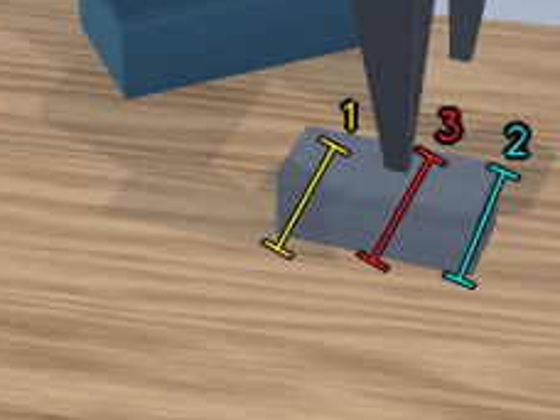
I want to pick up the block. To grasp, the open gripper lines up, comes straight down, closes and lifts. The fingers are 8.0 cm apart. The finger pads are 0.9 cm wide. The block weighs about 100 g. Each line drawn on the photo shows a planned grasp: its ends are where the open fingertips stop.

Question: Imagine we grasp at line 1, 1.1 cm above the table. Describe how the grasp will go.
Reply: It's held firmly, and lifts cleanly.
